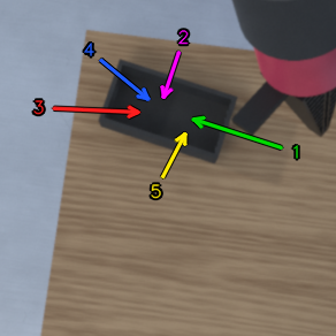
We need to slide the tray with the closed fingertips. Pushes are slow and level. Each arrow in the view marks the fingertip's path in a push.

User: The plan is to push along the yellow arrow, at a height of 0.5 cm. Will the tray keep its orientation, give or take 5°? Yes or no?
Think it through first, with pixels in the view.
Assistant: The push goes from (162, 176) to (185, 134).
In the view, it goes mostly up.
The center of mass is at (167, 113).
The push's line passes right of the center of mass.
Pushing up, right of the center of mass, turns it counterclockwise.
Answer: No
